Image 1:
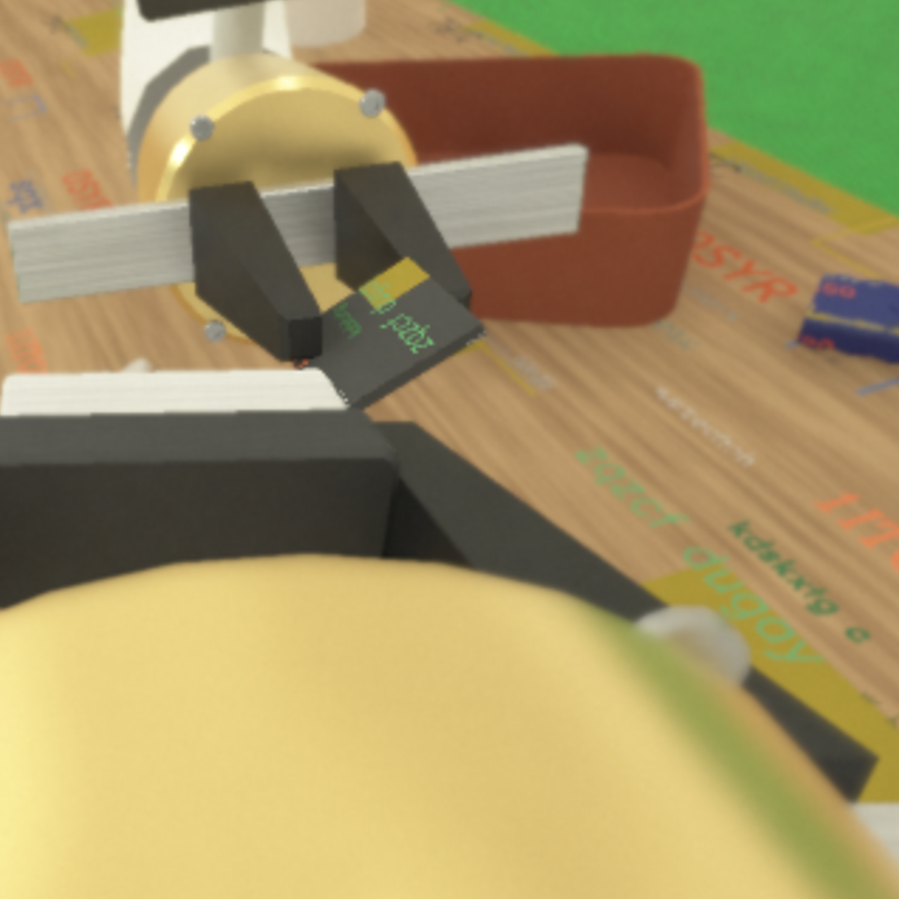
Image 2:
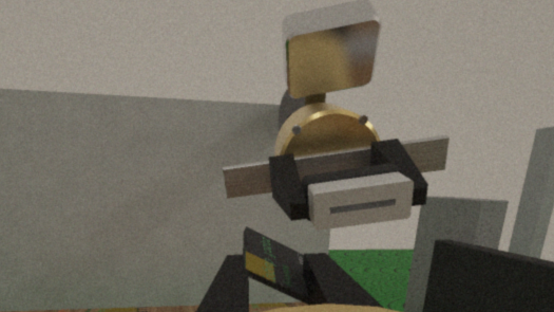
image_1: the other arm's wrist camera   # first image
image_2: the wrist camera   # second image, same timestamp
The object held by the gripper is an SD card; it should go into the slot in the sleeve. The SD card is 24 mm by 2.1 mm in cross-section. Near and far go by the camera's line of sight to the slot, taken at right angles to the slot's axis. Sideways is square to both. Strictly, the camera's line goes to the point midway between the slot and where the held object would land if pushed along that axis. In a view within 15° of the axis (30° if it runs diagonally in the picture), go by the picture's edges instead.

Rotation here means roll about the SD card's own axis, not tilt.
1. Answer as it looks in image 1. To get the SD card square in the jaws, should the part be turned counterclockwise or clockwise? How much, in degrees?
Clockwise, 29°

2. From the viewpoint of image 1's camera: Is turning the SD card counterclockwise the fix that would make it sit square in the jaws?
No

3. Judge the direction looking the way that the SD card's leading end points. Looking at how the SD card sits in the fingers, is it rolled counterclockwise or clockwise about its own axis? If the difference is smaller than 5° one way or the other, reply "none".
Clockwise

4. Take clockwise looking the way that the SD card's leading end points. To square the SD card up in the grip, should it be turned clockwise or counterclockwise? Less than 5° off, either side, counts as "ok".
Counterclockwise
